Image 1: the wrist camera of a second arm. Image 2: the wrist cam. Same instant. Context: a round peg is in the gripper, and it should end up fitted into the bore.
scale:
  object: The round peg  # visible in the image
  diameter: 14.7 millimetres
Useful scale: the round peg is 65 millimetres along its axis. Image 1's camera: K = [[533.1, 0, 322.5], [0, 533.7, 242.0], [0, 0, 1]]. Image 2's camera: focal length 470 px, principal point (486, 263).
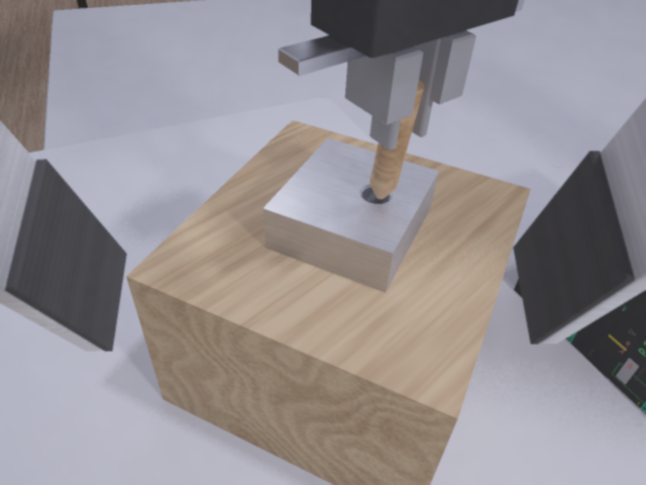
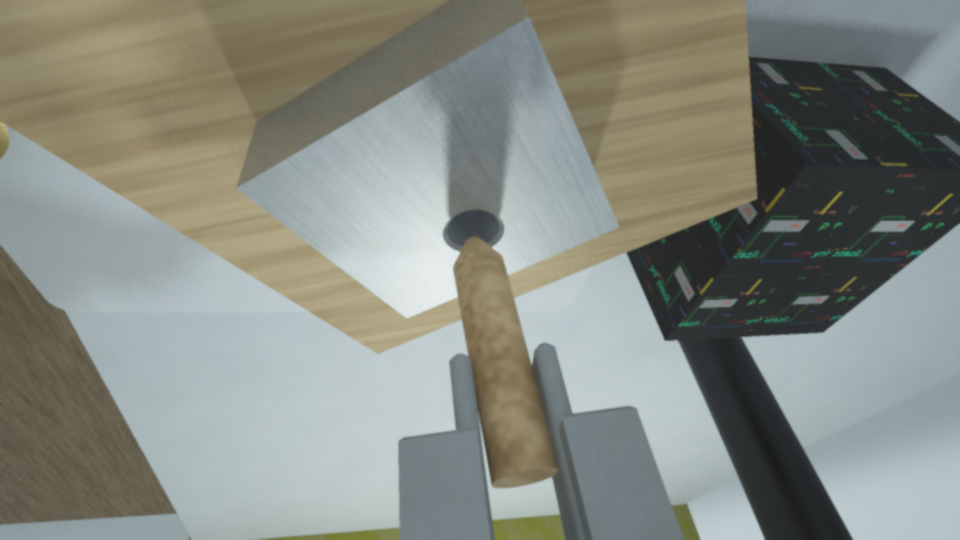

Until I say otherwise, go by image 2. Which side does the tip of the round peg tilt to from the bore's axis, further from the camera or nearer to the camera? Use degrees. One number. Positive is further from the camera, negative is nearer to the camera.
-4
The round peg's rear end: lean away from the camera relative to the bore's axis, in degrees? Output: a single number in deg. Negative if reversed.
4
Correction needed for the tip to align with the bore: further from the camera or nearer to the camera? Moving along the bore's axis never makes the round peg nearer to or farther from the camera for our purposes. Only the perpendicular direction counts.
nearer
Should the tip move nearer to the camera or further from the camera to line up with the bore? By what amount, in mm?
3 mm nearer
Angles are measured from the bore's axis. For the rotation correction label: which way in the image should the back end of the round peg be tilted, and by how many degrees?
Left, 2°
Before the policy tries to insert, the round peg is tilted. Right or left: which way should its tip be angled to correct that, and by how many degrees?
Right, 2 degrees
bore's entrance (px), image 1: (376, 193)
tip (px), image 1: (380, 196)
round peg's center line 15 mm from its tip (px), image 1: (385, 174)
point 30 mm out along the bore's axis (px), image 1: (382, 145)
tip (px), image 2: (473, 241)
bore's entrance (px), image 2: (473, 232)
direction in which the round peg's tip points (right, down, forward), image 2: [-0.19, -0.79, 0.58]
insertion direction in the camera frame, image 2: [-0.14, -0.76, 0.64]
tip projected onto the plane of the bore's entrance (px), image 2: (473, 240)
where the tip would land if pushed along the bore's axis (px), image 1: (380, 197)
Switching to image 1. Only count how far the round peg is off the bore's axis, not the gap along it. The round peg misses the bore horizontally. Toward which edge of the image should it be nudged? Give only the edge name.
left
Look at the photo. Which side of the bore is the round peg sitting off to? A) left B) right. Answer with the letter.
B
